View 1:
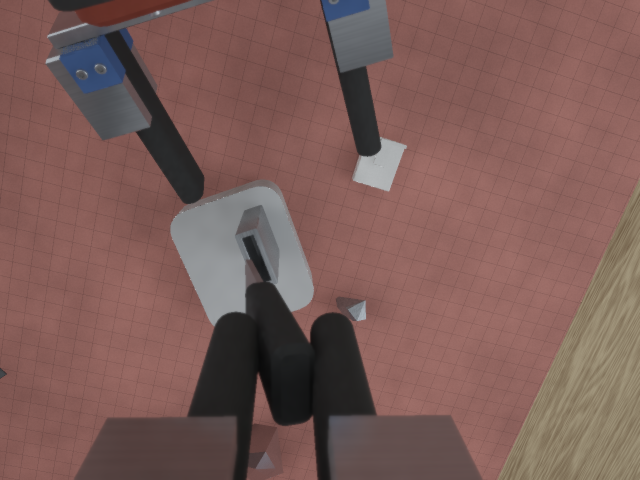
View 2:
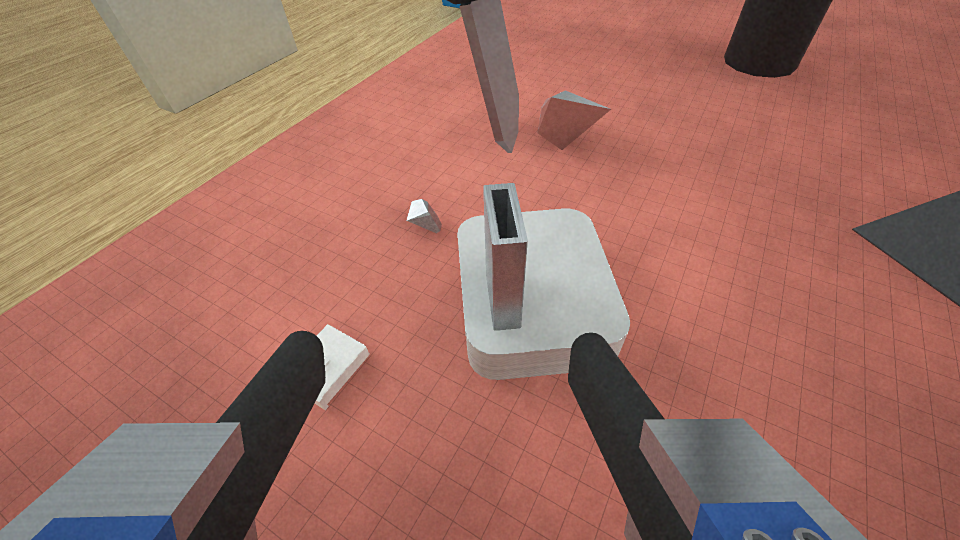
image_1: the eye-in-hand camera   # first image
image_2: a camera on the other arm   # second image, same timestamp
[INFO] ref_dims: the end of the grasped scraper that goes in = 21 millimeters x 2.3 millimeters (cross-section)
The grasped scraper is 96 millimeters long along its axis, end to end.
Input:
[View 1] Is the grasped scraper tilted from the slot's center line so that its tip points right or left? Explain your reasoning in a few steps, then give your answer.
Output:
Tip at (246, 278)
50 mm back along its center line: (265, 321)
If it were straight, that would be at (234, 334)
The difference has a component of 27.6 px right
At about 3.01 px/mm, that's 27.6 / 3.01 = 9.2 mm
Its back end leans asin(9.2 / 50) = 11° that way, so its tip points left
So: Left
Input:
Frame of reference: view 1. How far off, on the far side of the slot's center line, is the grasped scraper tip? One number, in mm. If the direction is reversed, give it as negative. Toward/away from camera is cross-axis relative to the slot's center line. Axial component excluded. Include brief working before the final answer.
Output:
View 1: tip at (246, 278), slot at (256, 259)
View 2: tip at (513, 142), slot at (504, 211)
Let g be the gap along the axis, d the offset away from view 1's camera, and s the offset to the right in view 1
s ≈ -2.8 mm
In view 1 it looks 8.7 mm out along the axis: 0.34 g + 0.94 d + 0.02 s = 8.7
In view 2 it looks 19.5 mm out along the axis: 0.75 g + 0.61 d + 0.26 s = 19.5
Solving: g = 27.5 mm, d = -0.6 mm
So: -0.6
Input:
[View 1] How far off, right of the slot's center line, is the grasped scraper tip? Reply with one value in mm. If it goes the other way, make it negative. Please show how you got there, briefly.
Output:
Tip at (246, 278), slot at (256, 259)
Gap along the axis ≈ 27.5 mm
Pushed straight in, it lands at (251, 257)
Its miss has a component of 5.8 px left
Scale that way ≈ 2.09 px/mm
Offset = 5.8 / 2.09 = 2.8 mm
So: -2.8
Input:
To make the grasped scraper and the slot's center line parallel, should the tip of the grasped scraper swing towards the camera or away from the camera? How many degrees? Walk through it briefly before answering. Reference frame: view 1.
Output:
Tip at (246, 278)
50 mm back along its center line: (265, 321)
If it were straight, that would be at (234, 334)
The difference has a component of 16.4 px towards the camera
At about 2.7 px/mm, that's 16.4 / 2.7 = 6.1 mm
Its back end leans asin(6.1 / 50) = 7° that way, so its tip points away from the camera
So: Towards, 7°
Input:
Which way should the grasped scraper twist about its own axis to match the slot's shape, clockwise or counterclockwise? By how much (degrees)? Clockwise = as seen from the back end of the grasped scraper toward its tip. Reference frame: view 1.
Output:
Counterclockwise, 20°
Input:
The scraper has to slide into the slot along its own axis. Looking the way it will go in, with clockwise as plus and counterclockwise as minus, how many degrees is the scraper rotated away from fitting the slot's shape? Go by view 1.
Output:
+20°
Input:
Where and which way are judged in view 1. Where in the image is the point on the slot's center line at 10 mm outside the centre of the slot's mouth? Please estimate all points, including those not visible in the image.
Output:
(255, 267)
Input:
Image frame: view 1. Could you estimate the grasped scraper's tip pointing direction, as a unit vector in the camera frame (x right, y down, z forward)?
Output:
[-0.26, -0.21, 0.94]
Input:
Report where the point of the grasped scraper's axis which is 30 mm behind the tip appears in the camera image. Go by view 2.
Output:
(488, 33)
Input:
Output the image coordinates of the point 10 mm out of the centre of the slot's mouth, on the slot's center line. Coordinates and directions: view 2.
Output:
(504, 187)
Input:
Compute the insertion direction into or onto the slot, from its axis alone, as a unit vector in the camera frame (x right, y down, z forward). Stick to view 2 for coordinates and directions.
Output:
[0.03, 0.65, 0.76]
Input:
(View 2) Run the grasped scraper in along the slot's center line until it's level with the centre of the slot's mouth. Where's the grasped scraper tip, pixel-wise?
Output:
(511, 215)
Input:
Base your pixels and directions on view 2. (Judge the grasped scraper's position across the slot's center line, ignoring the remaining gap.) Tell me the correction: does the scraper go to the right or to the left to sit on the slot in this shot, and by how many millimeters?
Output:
To the left, 2.3 millimeters
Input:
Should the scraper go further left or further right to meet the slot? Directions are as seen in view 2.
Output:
left
